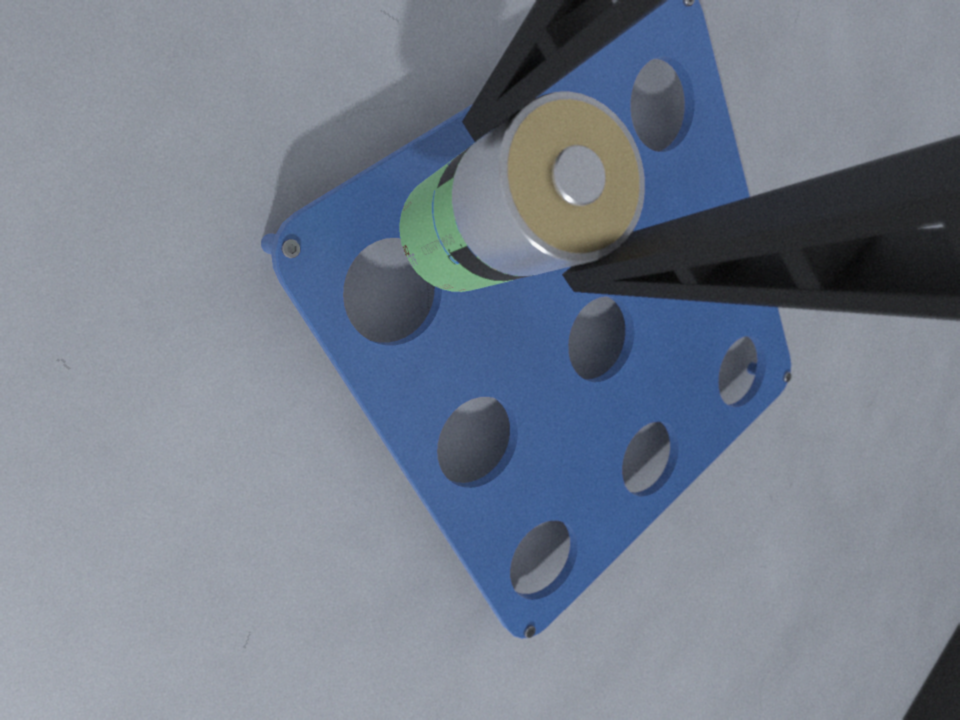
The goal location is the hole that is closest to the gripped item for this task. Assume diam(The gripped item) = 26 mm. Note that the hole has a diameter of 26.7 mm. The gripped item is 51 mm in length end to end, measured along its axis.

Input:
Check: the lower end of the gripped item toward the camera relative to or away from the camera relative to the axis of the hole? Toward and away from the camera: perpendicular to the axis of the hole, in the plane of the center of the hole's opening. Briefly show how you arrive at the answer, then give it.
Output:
Tip at [455, 232], hole at [394, 292]
Gap along the axis ≈ 20.9 mm
Pushed straight in, it lands at [413, 228]
Its miss has a component of 7.1 px away from the camera
Scale that way ≈ 3.69 px/mm
Offset = 7.1 / 3.69 = 1.9 mm
Answer: Away
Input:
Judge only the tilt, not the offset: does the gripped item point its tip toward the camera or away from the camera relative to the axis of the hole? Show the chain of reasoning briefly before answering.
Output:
Tip at [455, 232]
50 mm back along its center line: [576, 176]
If it were straight, that would be at [612, 249]
The difference has a component of 42.8 px toward the camera
At about 4.91 px/mm, that's 42.8 / 4.91 = 8.7 mm
Its tail end leans asin(8.7 / 50) = 10° that way, so its tip points away from the camera
Answer: Away
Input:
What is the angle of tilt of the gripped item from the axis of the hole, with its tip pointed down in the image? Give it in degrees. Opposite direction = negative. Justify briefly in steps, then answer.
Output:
Tip at [455, 232]
50 mm back along its center line: [576, 176]
If it were straight, that would be at [612, 249]
The difference has a component of 61.8 px up in the image
At about 6.56 px/mm, that's 61.8 / 6.56 = 9.4 mm
Its tail end leans asin(9.4 / 50) = 11° that way, so its tip points down in the image
Answer: +11
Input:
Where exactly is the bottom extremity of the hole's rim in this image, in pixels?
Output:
[385, 345]
